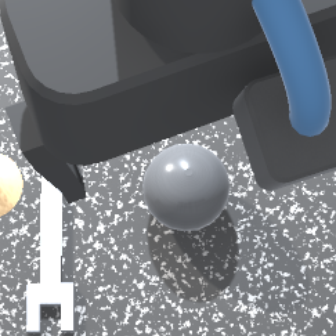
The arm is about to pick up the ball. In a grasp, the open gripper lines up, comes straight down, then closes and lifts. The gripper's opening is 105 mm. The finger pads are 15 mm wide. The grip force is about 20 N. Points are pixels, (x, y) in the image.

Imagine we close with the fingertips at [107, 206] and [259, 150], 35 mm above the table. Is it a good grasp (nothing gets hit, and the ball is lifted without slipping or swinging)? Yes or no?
Yes
